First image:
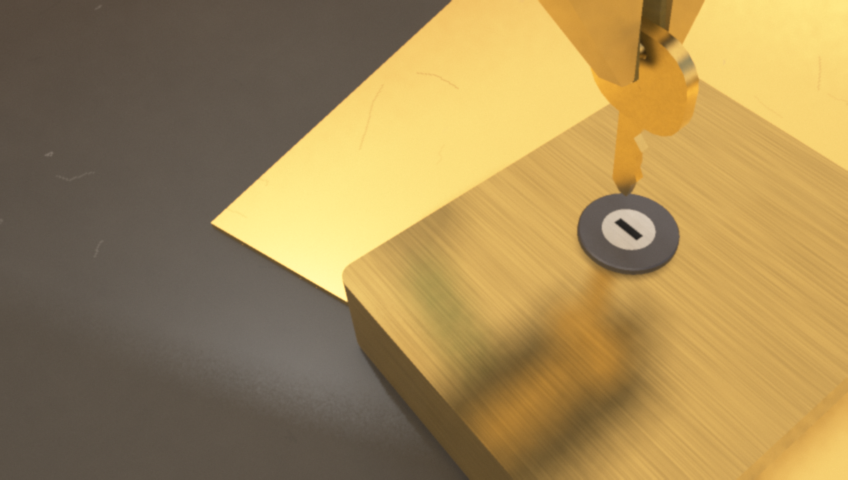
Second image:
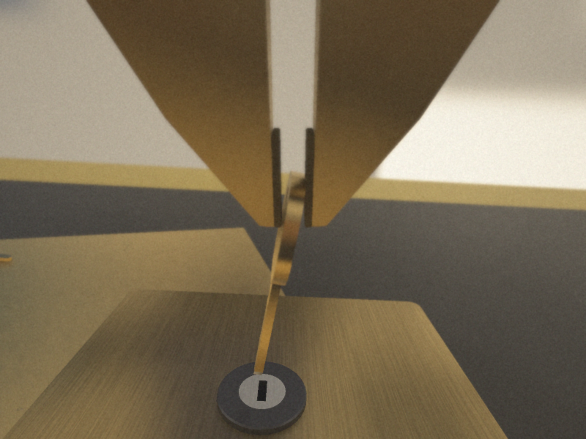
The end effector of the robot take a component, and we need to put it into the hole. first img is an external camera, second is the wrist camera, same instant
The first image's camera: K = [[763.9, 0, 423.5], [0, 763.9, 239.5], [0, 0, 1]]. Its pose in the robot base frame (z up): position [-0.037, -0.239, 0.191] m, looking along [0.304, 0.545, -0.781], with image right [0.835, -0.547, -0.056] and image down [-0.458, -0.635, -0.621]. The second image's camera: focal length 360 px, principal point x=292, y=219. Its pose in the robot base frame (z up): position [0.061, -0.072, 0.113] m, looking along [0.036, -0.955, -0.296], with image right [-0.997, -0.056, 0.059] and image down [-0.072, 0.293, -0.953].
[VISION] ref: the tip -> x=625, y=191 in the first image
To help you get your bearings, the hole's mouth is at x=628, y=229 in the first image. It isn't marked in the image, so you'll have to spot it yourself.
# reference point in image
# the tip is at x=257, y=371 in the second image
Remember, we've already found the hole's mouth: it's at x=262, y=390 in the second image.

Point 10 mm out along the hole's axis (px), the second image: x=263, y=362
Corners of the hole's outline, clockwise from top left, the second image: x=259, y=380, x=267, y=380, x=265, y=401, x=256, y=401
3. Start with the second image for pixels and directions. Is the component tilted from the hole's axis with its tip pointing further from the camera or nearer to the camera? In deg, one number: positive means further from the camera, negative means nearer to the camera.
-1
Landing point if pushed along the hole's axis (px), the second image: x=256, y=401
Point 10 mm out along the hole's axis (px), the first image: x=634, y=204
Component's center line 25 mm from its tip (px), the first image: x=634, y=128
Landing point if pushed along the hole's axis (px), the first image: x=620, y=217
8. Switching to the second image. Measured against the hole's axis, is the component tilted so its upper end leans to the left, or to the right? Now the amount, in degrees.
8 deg right
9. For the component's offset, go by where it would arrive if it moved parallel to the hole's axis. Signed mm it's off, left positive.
1.5 mm
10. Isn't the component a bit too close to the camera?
Yes
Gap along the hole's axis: 10.2 mm
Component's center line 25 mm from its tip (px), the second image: x=274, y=290
